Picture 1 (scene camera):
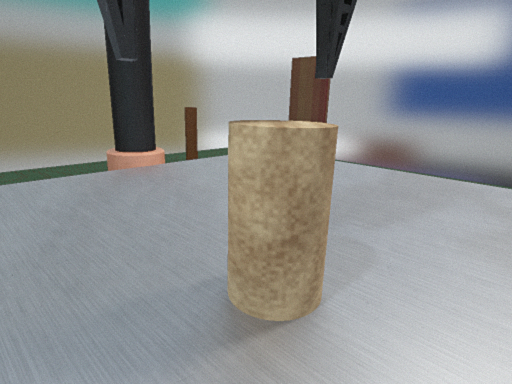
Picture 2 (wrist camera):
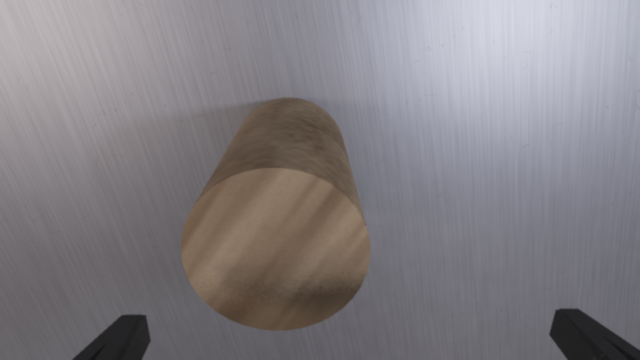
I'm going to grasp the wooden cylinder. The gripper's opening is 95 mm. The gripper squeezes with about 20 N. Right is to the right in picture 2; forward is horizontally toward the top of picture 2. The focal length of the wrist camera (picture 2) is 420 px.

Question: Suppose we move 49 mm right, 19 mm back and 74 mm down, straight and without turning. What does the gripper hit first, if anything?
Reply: The wooden cylinder
